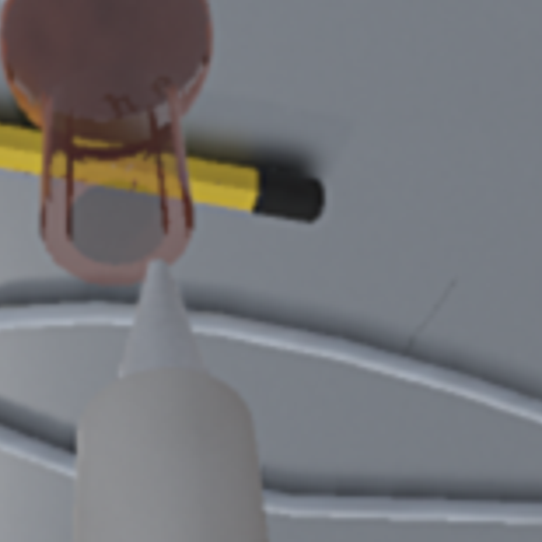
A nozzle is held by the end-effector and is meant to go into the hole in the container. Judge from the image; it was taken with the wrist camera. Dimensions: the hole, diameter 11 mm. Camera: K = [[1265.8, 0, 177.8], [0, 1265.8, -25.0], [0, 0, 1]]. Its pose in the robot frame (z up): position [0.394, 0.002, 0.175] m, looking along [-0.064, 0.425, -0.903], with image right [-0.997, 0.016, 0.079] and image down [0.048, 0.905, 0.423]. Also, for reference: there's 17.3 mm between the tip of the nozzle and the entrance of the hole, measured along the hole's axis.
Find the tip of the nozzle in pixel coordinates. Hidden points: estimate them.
[158, 267]

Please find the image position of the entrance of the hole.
[117, 223]

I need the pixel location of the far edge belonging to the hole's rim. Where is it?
[121, 264]

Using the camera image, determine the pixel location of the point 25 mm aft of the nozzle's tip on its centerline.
[168, 482]

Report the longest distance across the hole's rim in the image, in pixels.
103 px

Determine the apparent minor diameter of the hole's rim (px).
84 px

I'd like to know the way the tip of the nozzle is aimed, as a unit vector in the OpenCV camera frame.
[-0.04, -0.43, 0.90]

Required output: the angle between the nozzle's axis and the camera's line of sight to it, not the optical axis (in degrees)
39 degrees

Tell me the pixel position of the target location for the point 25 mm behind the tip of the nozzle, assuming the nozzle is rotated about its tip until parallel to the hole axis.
[180, 478]

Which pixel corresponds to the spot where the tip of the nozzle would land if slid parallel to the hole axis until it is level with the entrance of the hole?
[148, 163]

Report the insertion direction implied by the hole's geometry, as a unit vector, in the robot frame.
[0.00, 0.00, -1.00]

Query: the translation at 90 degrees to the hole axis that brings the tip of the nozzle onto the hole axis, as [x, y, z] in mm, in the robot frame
[3.5, 7.4, 0.0]

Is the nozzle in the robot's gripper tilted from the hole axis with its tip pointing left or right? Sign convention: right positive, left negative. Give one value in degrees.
+2

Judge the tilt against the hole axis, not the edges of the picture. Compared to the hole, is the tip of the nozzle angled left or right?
Right.

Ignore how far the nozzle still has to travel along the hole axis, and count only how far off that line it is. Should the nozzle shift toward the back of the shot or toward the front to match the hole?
Toward the back

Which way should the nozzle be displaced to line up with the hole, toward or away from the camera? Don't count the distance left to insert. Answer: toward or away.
away

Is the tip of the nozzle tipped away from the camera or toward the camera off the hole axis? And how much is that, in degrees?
Toward, 1 degree

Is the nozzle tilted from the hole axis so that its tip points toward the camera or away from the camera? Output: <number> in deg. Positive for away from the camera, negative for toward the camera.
-1
